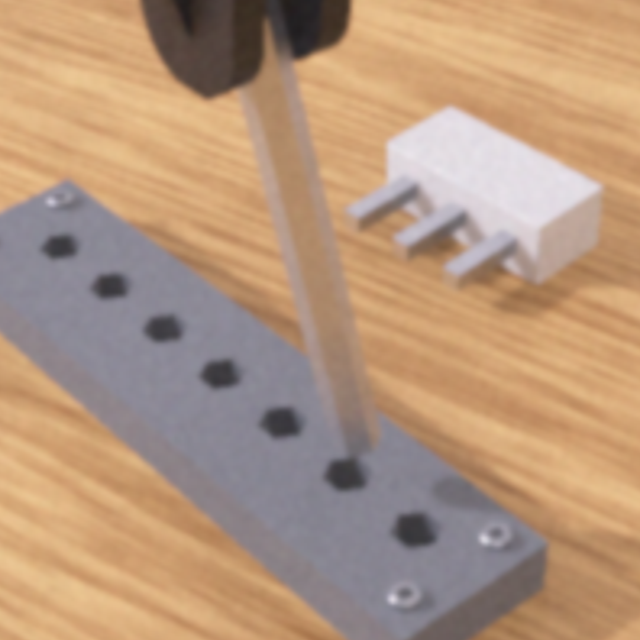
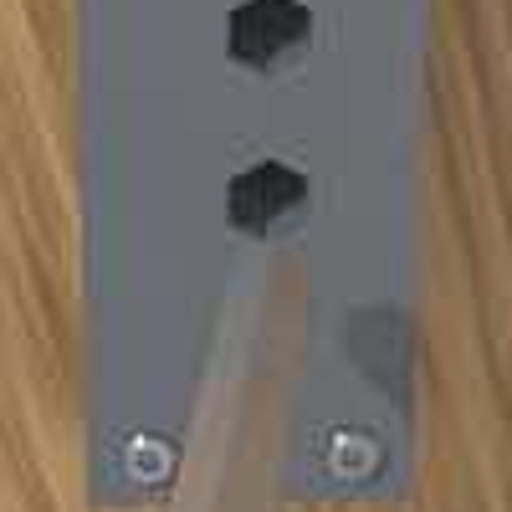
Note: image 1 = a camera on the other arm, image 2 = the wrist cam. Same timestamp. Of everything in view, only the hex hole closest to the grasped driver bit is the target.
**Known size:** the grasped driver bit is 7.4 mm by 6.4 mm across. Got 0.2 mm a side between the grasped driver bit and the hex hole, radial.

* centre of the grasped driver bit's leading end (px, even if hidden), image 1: (357, 441)
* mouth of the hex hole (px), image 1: (347, 474)
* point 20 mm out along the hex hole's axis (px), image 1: (346, 374)
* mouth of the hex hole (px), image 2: (268, 201)
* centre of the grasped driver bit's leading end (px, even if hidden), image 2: (276, 276)
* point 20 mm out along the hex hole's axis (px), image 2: (288, 327)
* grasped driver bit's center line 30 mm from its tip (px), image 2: (228, 489)
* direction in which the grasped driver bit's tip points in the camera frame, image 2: [0.19, -0.29, 0.94]
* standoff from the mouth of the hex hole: 8 mm
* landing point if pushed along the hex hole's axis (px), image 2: (268, 225)
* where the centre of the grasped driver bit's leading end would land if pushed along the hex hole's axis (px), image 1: (357, 482)

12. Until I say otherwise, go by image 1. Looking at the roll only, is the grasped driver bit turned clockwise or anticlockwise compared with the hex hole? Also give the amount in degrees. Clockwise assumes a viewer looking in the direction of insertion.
clockwise, 1°

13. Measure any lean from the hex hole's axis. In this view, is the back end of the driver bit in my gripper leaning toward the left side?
Yes

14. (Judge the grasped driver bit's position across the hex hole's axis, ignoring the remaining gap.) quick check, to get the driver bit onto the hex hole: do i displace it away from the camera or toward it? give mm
away from the camera, 2 mm

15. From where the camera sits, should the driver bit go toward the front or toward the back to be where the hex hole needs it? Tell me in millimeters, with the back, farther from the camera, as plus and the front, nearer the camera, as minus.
+2 mm

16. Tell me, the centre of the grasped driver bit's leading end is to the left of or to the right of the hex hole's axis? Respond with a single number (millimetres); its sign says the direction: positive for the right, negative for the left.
1

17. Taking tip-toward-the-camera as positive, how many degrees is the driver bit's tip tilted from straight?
-6 degrees

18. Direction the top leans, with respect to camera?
Toward the camera.
